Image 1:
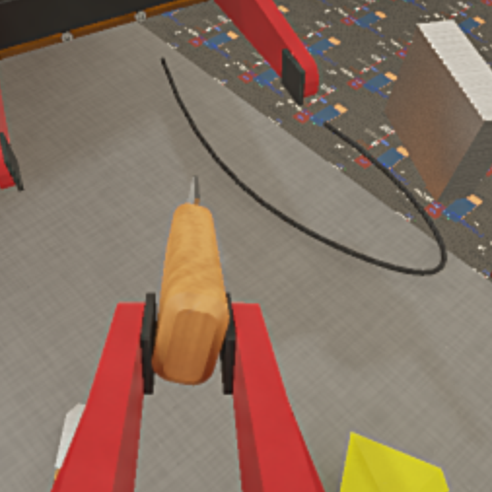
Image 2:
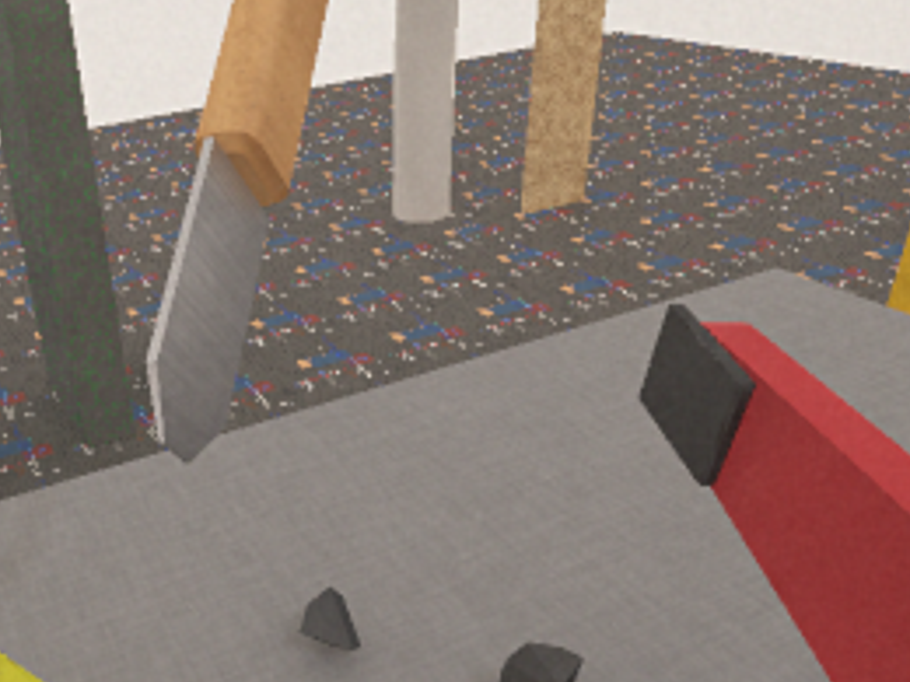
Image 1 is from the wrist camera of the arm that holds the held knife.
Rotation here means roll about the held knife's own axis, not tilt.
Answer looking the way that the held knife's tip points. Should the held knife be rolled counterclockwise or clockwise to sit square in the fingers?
Counterclockwise
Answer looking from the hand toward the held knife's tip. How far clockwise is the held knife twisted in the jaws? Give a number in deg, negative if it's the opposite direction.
13
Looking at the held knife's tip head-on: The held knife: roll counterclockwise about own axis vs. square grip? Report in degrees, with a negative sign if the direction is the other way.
13
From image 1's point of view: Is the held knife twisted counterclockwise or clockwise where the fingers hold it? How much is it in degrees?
13° clockwise
